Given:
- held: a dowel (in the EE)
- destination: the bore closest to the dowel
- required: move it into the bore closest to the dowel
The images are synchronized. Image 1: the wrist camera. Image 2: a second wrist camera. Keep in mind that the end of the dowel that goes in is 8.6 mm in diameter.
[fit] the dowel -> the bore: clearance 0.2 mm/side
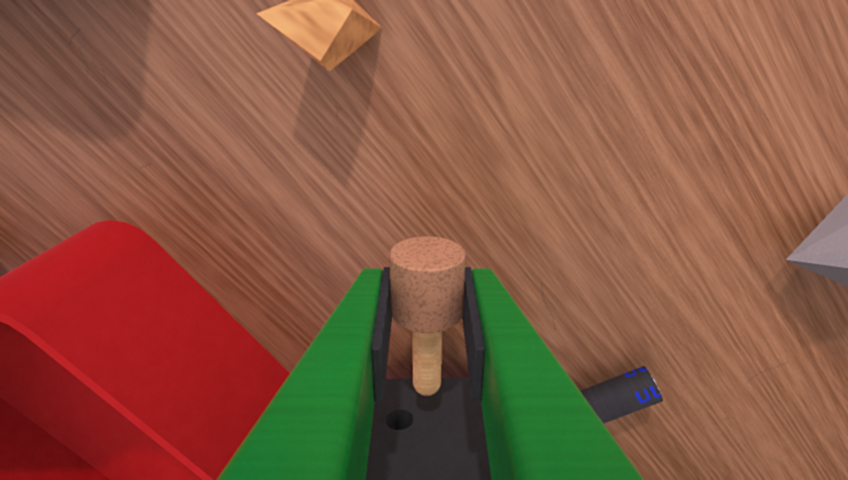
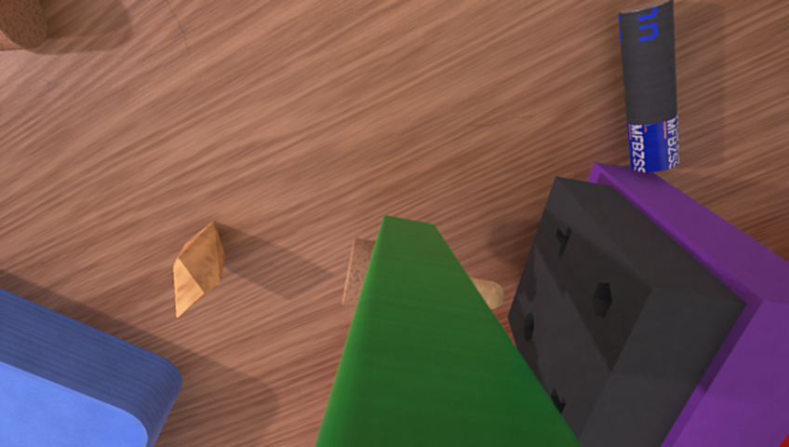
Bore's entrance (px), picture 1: [399, 419]
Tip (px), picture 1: [426, 391]
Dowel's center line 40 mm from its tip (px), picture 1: [427, 280]
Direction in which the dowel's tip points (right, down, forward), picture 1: [0.00, 0.91, 0.42]
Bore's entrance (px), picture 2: [528, 326]
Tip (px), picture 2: [503, 297]
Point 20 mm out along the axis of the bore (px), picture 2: [467, 316]
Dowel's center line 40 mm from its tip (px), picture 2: [376, 275]
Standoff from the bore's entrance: 11 mm
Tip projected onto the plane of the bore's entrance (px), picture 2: [537, 303]
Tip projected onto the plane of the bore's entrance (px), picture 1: [427, 418]

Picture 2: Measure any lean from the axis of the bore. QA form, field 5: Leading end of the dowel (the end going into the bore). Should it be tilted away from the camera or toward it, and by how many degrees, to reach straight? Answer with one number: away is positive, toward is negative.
-3°

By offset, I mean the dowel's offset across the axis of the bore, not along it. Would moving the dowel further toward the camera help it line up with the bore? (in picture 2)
No

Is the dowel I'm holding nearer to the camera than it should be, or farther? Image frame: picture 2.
It's nearer than it should be.

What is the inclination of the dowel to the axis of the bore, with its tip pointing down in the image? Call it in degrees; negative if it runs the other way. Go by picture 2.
0

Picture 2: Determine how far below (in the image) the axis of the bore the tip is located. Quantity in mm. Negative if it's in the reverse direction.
-8

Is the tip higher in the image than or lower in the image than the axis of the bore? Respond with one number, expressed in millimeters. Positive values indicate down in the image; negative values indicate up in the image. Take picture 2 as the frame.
-8
